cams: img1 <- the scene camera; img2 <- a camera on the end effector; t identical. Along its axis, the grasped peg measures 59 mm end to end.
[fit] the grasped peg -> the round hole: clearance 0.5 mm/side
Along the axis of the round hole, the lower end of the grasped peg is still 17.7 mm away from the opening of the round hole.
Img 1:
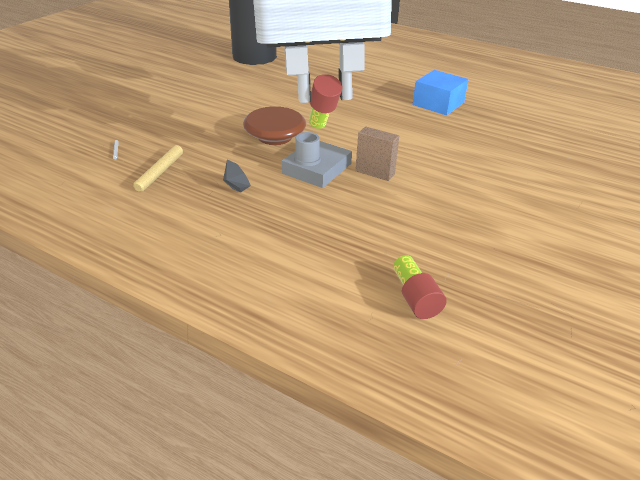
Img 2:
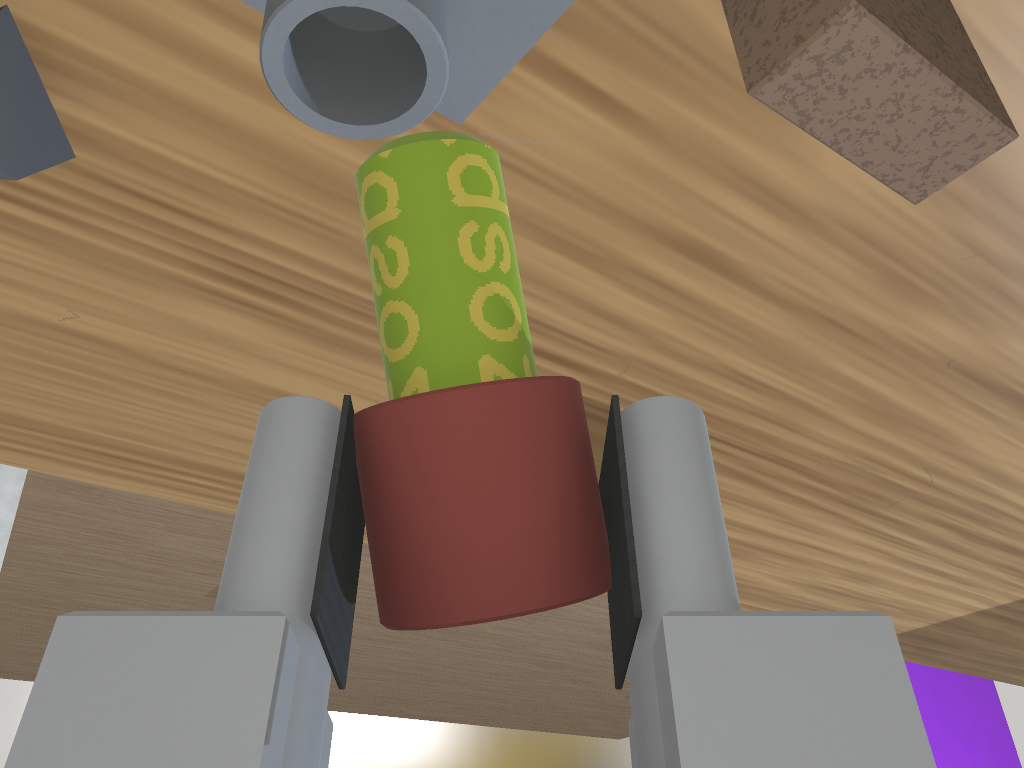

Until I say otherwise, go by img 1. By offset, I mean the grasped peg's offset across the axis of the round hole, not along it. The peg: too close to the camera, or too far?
Too far

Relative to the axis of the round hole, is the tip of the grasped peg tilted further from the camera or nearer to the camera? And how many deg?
24° further

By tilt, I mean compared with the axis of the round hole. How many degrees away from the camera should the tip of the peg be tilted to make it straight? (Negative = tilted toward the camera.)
-24°

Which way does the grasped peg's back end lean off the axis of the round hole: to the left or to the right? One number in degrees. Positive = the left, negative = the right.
-10

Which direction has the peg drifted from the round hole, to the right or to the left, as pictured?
It has drifted to the right.

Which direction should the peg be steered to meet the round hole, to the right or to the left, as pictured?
It should be steered to the left.
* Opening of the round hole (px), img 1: [307, 137]
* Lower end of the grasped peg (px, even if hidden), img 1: [317, 122]
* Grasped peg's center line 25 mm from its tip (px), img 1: [321, 107]
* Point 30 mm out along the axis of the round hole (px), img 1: [308, 112]
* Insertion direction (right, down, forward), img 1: [-0.02, 0.79, 0.61]
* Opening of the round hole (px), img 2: [355, 70]
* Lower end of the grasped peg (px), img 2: [425, 156]
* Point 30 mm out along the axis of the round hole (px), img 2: [344, 227]
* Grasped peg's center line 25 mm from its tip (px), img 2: [455, 338]
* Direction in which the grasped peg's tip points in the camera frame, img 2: [-0.17, -0.98, 0.12]
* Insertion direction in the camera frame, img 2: [-0.04, -0.85, 0.52]
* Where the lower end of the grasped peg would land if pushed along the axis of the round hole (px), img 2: [425, 69]
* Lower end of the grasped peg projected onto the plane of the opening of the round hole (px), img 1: [316, 137]
